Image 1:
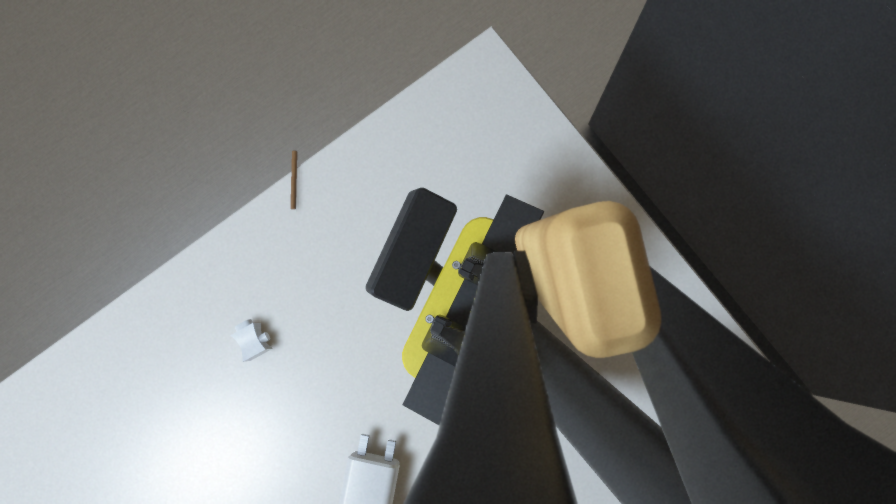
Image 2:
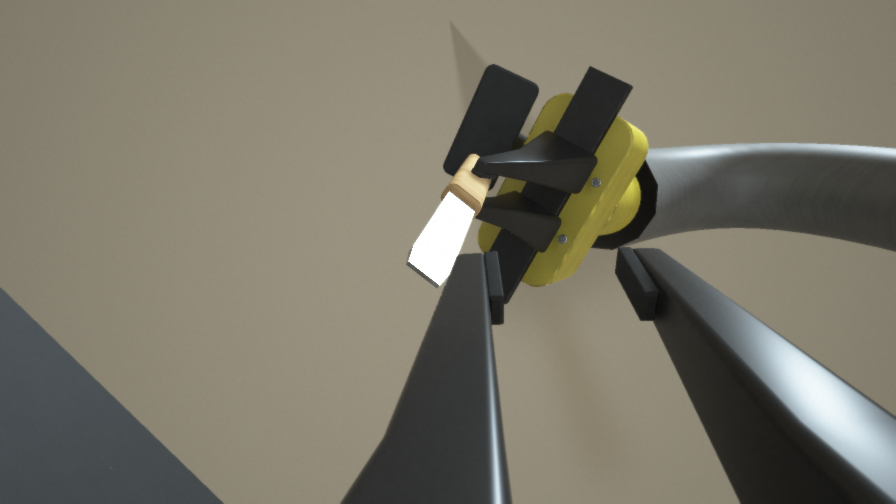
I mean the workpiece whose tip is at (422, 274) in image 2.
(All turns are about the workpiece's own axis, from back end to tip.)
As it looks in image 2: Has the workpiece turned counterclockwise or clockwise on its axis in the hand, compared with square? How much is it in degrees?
Clockwise, 12 degrees
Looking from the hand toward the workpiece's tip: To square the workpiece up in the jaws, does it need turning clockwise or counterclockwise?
Clockwise
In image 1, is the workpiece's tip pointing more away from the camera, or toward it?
Away
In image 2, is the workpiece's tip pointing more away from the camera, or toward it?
Toward
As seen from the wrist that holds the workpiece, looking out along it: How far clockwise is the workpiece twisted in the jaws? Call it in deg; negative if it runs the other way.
-12
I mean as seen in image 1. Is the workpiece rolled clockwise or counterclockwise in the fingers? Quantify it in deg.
Counterclockwise, 12 degrees
